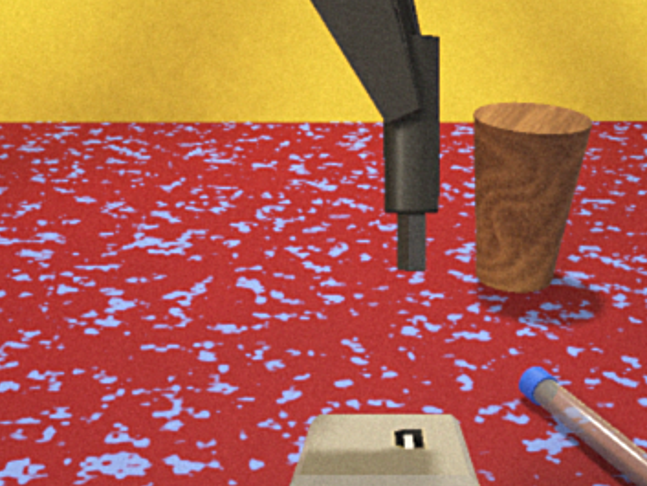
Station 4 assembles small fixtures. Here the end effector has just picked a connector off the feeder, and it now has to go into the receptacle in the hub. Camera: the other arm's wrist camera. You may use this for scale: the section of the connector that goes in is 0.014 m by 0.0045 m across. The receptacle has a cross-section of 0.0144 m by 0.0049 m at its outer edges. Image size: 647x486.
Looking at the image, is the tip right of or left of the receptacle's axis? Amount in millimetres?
right, 0.2 mm
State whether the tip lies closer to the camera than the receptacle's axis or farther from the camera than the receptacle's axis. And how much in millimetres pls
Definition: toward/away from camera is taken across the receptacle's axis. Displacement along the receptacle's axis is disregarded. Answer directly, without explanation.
0.0 mm
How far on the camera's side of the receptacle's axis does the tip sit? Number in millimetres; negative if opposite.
0.0
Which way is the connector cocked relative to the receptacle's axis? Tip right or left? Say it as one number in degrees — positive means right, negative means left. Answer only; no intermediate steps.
0
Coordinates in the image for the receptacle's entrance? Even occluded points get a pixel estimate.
(408, 438)
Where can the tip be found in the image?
(410, 268)
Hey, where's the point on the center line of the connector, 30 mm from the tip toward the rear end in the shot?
(411, 78)
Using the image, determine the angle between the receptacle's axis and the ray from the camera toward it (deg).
77°
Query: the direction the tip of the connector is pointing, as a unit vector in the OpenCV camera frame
[0.00, 0.98, 0.18]
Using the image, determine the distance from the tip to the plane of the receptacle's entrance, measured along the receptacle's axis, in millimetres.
28.7 mm
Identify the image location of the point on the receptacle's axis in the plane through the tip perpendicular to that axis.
(409, 268)
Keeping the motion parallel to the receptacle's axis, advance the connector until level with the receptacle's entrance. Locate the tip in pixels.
(409, 438)
